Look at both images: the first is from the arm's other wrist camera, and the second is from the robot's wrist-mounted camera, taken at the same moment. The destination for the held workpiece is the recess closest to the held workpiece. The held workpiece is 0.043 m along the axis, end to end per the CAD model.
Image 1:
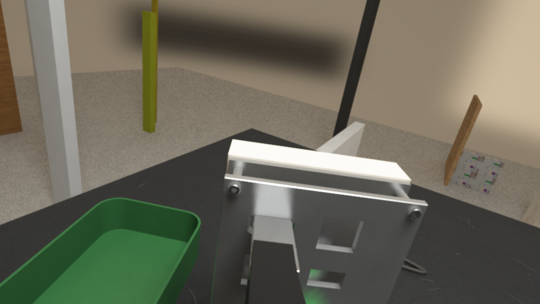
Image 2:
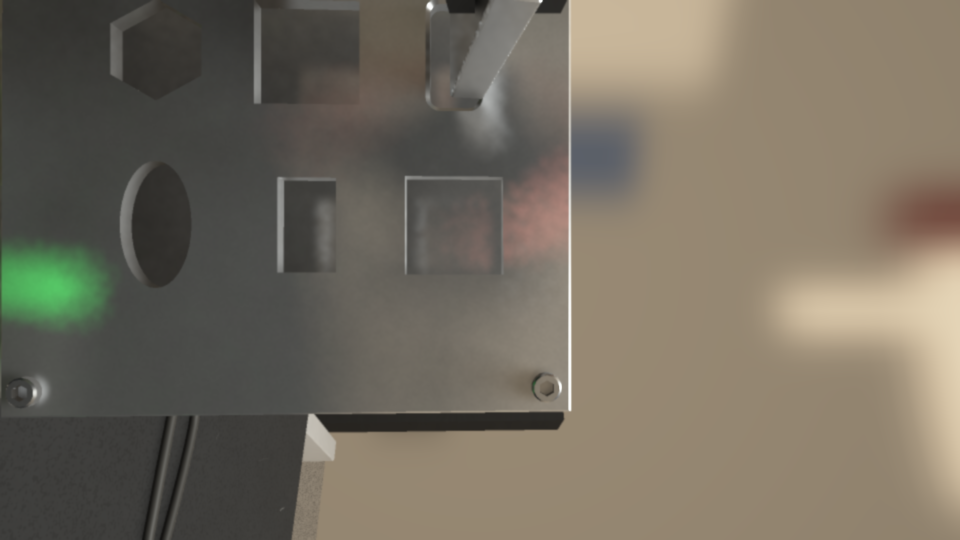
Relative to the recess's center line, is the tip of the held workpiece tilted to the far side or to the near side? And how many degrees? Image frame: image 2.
Near side, 1°

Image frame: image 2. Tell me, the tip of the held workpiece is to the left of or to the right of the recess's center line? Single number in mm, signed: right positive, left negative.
2.7

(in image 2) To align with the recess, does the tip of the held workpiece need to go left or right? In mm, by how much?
Left, 2.7 mm

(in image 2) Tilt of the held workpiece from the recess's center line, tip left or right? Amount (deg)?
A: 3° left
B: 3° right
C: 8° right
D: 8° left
D

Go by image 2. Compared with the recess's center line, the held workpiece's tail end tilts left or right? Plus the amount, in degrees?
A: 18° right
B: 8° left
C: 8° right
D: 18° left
C
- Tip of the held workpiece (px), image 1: (271, 223)
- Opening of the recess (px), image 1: (271, 226)
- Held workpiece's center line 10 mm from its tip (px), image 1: (272, 233)
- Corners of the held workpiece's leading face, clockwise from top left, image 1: (254, 214), (291, 219), (289, 232), (252, 227)
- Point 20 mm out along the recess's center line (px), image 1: (271, 253)
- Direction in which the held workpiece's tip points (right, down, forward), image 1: [-0.01, -0.26, 0.97]
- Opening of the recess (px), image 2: (454, 54)
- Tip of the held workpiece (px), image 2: (466, 53)
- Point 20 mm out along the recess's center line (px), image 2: (454, 10)
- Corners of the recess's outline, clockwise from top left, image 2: (429, 1), (478, 2), (478, 107), (429, 106)
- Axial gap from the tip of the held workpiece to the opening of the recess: 0.7 mm
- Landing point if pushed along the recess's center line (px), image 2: (466, 55)
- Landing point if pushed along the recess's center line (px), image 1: (271, 222)

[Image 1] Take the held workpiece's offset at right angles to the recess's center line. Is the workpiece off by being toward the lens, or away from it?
Toward the lens, 2.6 mm.
